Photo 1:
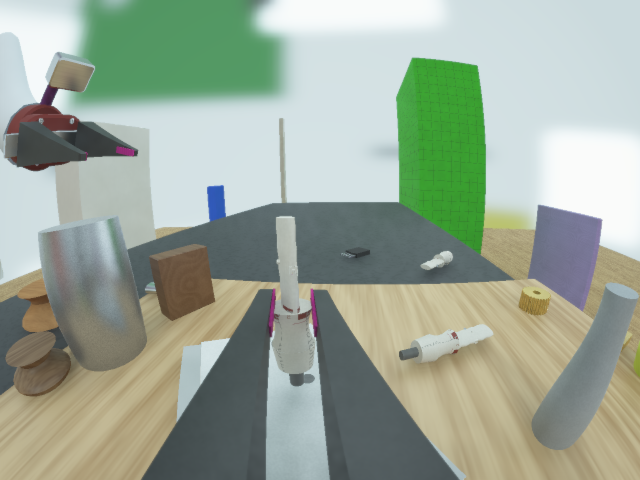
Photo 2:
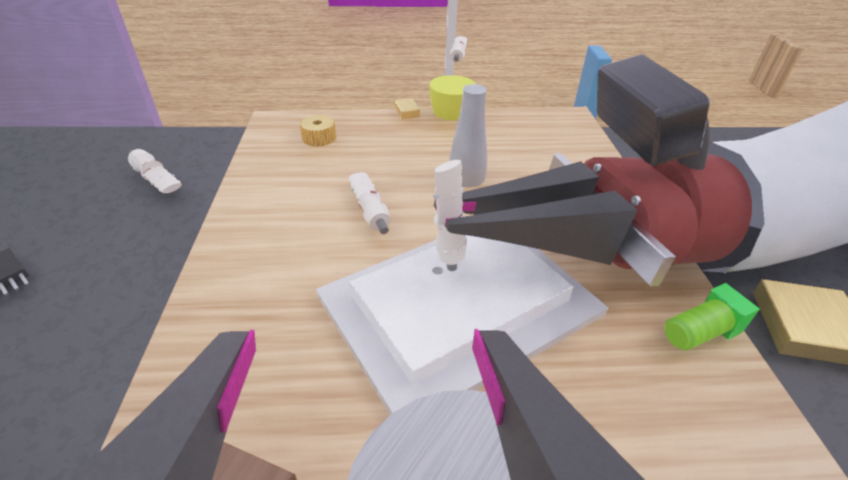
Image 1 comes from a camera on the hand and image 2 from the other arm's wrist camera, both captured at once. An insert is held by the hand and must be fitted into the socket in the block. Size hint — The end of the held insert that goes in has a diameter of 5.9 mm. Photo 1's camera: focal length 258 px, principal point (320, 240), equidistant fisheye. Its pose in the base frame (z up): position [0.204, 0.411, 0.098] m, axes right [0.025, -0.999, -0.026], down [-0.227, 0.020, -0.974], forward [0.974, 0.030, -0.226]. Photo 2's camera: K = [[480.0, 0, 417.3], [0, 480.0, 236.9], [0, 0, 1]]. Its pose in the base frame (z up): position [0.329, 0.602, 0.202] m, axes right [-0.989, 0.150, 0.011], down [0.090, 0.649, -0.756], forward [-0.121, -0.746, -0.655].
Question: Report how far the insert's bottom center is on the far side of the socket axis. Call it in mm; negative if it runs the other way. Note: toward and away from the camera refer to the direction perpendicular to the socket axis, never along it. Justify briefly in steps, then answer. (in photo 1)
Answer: Photo 1: bottom at (297, 382), socket at (307, 378)
Photo 2: bottom at (452, 267), socket at (437, 270)
Let g be the gap along the axis, d the offset away from photo 1's camera, and s the offset to the right in photo 1
s ≈ -4.4 mm
In photo 1 it looks -1.3 mm out along the axis: 0.72 g + 0.69 d + 0.02 s = -1.3
In photo 2 it looks 7.6 mm across the axis (right is positive): -0.94 d - 0.35 s = 7.6
Solving: g = 4.5 mm, d = -6.4 mm
Answer: -6.4

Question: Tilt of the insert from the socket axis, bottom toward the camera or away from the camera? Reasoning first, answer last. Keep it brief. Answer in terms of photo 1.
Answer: Bottom at (297, 382)
50 mm back along its center line: (287, 262)
If it were straight, that would be at (287, 266)
The difference has a component of 4.4 px away from the camera
At about 0.96 px/mm, that's 4.4 / 0.96 = 4.6 mm
Its back end leans asin(4.6 / 50) = 5° that way, so its bottom points toward the camera
Answer: toward

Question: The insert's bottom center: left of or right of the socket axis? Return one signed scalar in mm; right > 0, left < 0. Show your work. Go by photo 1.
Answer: Bottom at (297, 382), socket at (307, 378)
Gap along the axis ≈ 4.5 mm
Pushed straight in, it lands at (298, 389)
Its miss has a component of 10.5 px left
Scale that way ≈ 2.37 px/mm
Offset = 10.5 / 2.37 = 4.4 mm
Answer: -4.4
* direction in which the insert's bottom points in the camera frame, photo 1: [0.04, 0.99, 0.14]
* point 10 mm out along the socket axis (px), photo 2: (438, 257)
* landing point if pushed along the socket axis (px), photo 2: (451, 273)

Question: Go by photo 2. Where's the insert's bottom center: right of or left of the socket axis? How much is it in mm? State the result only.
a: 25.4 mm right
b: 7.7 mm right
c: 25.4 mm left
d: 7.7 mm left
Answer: b

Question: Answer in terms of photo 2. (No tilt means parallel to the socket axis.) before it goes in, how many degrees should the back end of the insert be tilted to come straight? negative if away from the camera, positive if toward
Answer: -2°
